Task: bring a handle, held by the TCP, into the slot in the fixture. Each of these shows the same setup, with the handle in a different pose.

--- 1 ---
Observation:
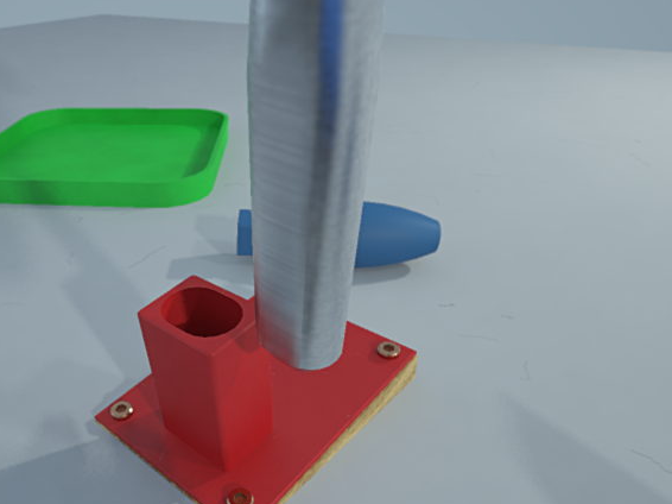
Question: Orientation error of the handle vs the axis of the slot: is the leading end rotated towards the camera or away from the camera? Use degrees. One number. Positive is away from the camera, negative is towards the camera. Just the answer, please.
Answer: 5

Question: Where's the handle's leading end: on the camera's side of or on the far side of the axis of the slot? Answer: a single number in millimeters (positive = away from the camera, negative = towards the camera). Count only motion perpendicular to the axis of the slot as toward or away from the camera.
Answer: -17.2

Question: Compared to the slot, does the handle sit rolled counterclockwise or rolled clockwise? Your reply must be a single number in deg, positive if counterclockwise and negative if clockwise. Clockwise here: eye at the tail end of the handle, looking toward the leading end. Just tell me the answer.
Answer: 0
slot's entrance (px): x=201, y=310

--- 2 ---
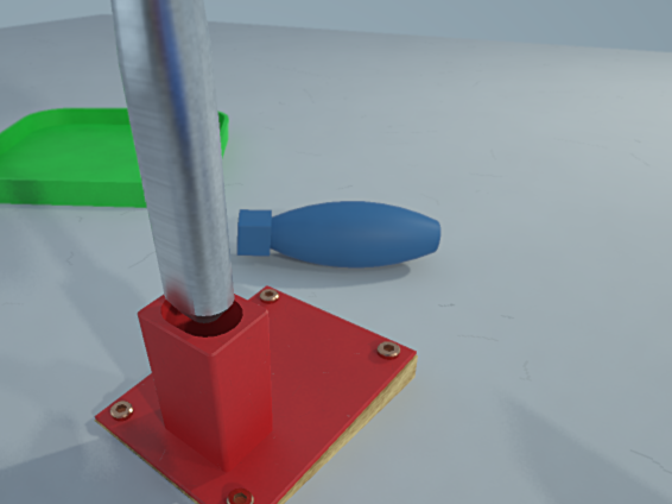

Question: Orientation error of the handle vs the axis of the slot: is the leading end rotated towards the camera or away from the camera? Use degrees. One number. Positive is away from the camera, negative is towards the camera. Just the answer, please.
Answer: 0

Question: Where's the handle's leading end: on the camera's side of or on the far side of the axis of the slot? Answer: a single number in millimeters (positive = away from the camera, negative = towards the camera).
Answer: 0.0

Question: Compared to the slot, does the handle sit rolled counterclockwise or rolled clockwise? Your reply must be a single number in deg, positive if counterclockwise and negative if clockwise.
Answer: 0
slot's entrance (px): x=201, y=310

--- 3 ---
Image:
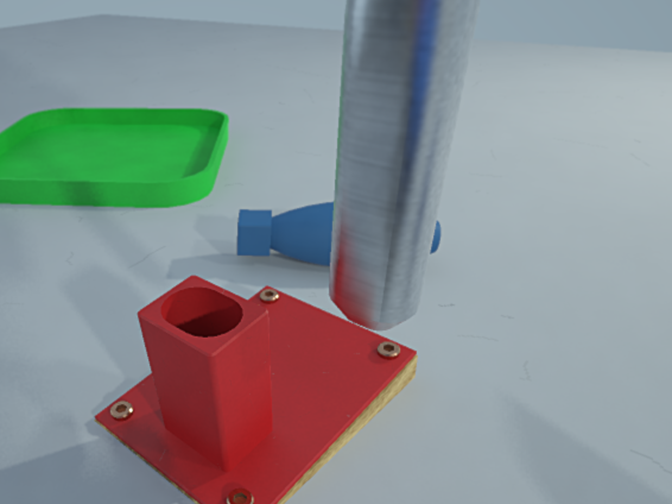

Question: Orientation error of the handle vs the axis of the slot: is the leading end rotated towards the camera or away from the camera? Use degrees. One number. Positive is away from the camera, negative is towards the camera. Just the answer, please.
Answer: 0

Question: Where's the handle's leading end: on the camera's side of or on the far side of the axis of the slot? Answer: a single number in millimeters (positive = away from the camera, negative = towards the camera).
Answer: -9.3

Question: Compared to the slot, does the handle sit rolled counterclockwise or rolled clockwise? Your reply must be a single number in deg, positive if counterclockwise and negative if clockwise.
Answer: 2
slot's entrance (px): x=201, y=310

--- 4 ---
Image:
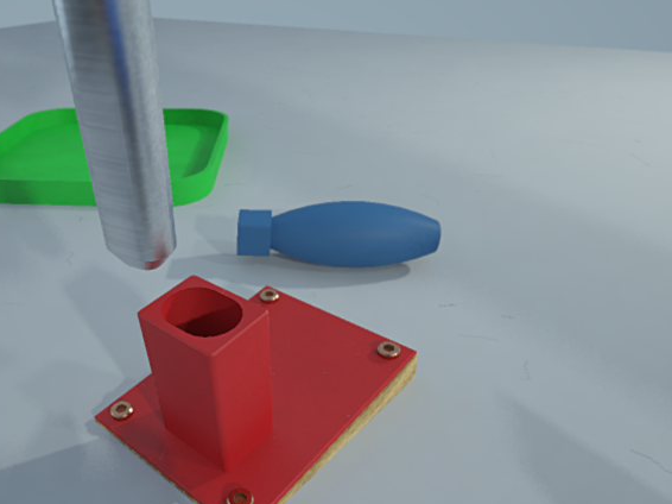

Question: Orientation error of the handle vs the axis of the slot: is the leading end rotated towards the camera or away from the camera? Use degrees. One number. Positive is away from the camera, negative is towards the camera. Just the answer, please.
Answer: 3

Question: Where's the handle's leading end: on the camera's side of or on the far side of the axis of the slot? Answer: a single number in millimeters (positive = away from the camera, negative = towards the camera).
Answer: 11.4

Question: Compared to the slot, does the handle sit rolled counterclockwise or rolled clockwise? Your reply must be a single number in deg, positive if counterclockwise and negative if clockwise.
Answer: 16
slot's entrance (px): x=201, y=310

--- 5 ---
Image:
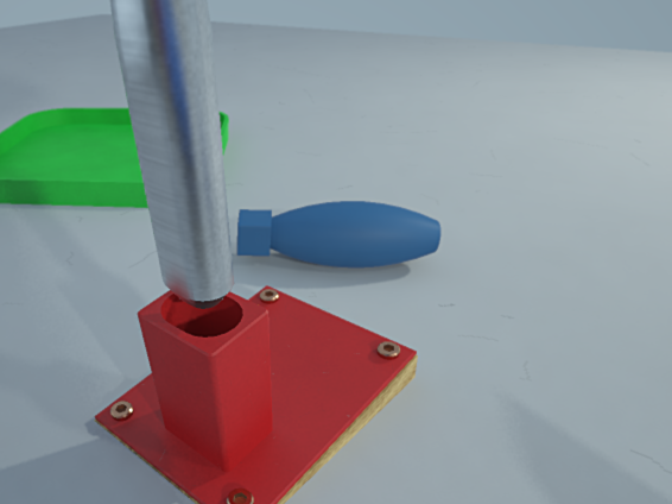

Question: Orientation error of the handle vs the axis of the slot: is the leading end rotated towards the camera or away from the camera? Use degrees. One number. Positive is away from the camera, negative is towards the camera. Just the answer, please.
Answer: 0

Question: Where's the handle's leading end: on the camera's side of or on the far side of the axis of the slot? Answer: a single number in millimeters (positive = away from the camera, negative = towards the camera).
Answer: 0.2

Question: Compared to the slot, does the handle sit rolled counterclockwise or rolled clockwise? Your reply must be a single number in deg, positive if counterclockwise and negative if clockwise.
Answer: 0
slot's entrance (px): x=201, y=310

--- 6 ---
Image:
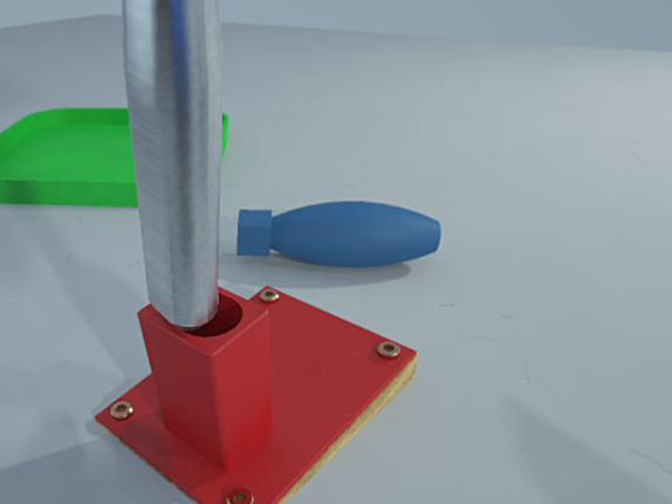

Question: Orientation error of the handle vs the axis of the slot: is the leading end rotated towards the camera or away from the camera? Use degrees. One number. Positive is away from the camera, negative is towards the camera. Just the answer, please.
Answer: 6

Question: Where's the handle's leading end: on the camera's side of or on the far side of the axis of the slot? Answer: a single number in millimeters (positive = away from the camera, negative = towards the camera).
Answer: -1.6

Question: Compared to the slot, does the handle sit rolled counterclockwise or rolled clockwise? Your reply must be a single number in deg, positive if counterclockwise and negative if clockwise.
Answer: -7
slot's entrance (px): x=201, y=310

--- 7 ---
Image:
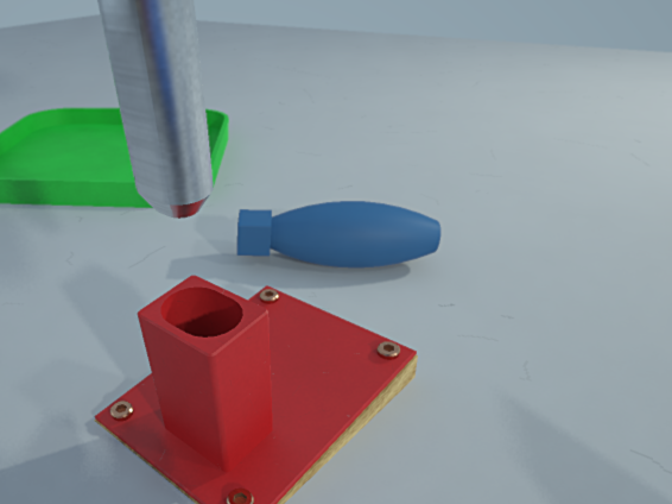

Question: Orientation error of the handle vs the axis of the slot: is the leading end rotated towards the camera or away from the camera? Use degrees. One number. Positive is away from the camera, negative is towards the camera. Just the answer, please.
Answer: 0

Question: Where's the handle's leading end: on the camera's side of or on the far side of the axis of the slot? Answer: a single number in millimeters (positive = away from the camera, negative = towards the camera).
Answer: 4.7

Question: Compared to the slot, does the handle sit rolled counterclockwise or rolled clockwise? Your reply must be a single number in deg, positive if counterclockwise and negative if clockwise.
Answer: 0
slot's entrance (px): x=201, y=310

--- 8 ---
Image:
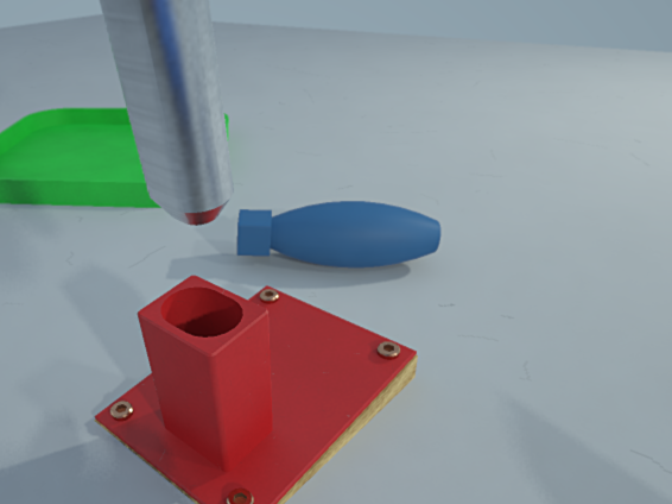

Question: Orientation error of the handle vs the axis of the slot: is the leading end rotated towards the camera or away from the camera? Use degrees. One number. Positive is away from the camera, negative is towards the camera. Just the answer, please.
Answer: 3

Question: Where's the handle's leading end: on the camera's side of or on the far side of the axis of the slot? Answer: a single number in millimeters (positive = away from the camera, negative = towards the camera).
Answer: -5.3

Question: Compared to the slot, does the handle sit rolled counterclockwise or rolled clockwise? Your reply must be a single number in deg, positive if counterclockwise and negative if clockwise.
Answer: -3
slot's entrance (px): x=201, y=310
